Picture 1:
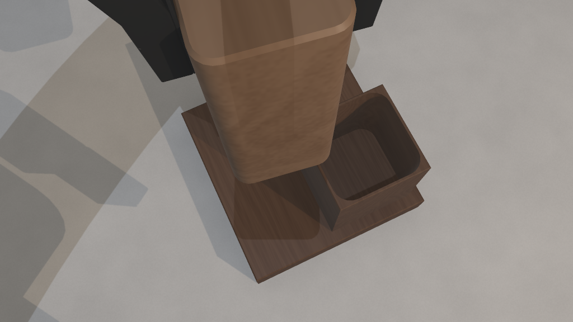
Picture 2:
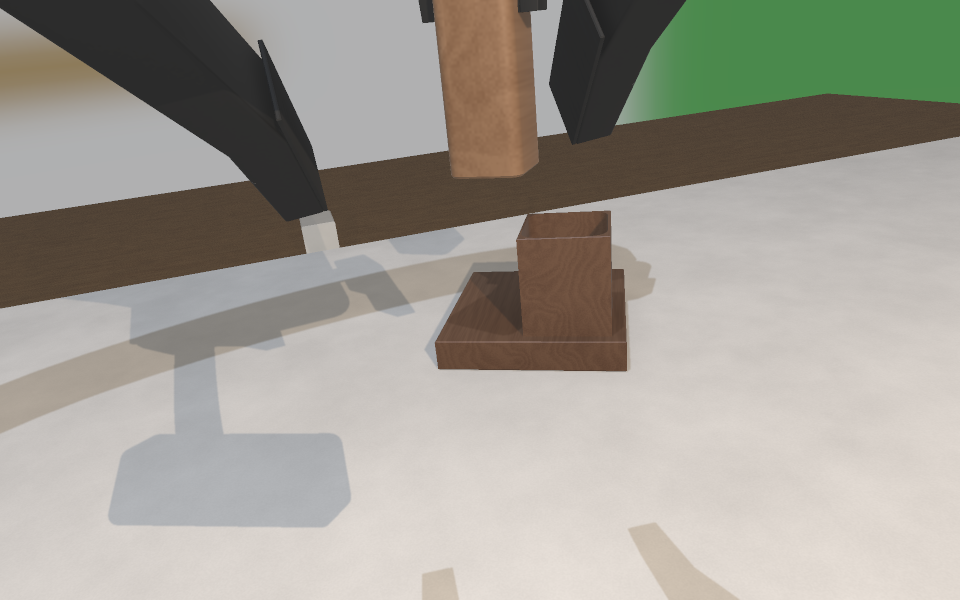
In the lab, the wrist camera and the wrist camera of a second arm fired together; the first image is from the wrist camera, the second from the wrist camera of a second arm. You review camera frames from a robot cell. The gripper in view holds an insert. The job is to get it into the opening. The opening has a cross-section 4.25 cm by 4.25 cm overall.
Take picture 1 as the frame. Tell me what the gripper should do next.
Turn the insert 9 degrees anticlockwise, as seen from its top. Move the insert 0.039 m to the right and 0.008 m further from the camera. Then push it straight in.
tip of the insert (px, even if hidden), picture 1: (272, 129)
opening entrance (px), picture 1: (362, 144)
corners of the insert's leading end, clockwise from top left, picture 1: (216, 101), (303, 77), (330, 159), (239, 184)
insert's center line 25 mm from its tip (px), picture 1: (269, 104)
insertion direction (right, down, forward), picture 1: [0.01, 0.30, 0.95]
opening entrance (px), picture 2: (565, 224)
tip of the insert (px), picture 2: (496, 170)
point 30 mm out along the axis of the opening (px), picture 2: (563, 165)
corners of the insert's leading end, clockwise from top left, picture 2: (450, 179), (475, 164), (539, 162), (519, 177)
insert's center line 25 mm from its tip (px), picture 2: (492, 122)
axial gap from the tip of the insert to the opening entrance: 0.026 m
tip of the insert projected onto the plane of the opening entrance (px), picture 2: (500, 218)
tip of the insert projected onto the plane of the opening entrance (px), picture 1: (274, 150)

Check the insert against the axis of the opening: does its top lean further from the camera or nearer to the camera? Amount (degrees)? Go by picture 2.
1 degree further

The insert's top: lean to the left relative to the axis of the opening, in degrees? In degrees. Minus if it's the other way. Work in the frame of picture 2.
0
